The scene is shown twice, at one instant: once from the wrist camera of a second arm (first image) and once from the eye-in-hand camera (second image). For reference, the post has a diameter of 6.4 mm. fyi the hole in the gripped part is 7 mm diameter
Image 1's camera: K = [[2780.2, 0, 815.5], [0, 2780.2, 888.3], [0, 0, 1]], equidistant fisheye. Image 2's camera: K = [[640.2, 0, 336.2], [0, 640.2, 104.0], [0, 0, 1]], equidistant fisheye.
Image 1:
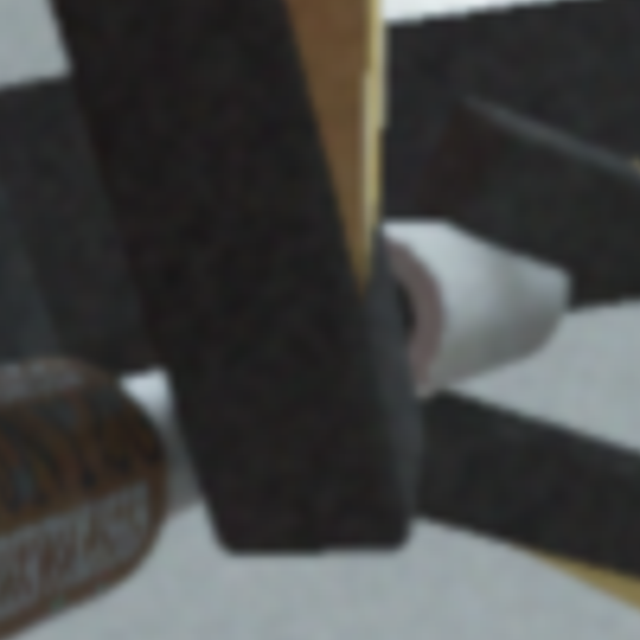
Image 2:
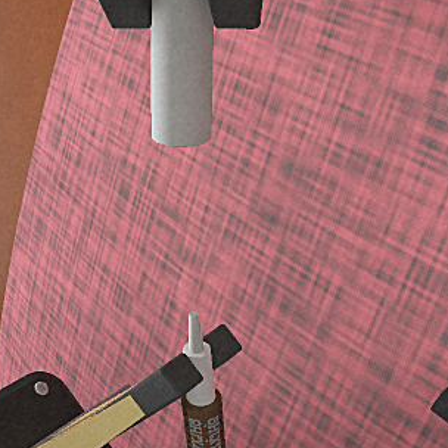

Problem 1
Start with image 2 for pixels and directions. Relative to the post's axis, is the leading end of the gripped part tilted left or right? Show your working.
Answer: Leading end at x=181, y=137
20 mm back along its center line: x=182, y=28
If it were straight, that would be at x=179, y=28
The difference has a component of 3.3 px right
At about 5.72 px/mm, that's 3.3 / 5.72 = 0.6 mm
Its rear end leans asin(0.6 / 20) = 2° that way, so its leading end points left
=> left
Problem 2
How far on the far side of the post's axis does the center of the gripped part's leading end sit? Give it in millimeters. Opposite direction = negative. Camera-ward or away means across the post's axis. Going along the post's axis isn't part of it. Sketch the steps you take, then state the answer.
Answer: Image 2: leading end at x=181, y=137, post at x=193, y=314
Image 1: leading end at x=355, y=320, post at x=226, y=424
Let g be the gap along the axis, d the offset away from image 2's camera, and s the offset to the right in image 2
s ≈ -0.4 mm
In image 2 it looks 31.7 mm out along the axis: 0.82 g + 0.58 d = 31.7
In image 1 it looks -3.3 mm across the axis (down is positive): -0.84 d + 0.53 s = -3.3
Solving: g = 36.1 mm, d = 3.7 mm
=> 3.7
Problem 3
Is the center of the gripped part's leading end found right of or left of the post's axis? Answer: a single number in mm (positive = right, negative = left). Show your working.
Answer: Leading end at x=181, y=137, post at x=193, y=314
Gap along the axis ≈ 36.2 mm
Pushed straight on, it lands at x=191, y=303
Its miss has a component of 1.9 px left
Scale that way ≈ 4.91 px/mm
Offset = 1.9 / 4.91 = 0.4 mm
=> -0.4
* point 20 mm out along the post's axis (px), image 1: x=332, y=388
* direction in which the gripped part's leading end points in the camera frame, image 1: [-0.04, 0.24, -0.97]
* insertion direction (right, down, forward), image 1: [-0.07, 0.25, -0.97]
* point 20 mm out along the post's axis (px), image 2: x=187, y=226
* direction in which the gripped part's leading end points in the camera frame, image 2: [-0.07, 0.96, 0.27]
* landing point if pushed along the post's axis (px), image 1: x=168, y=364
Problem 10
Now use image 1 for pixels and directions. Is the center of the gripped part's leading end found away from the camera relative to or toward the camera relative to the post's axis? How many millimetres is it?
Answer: 1.8 mm away
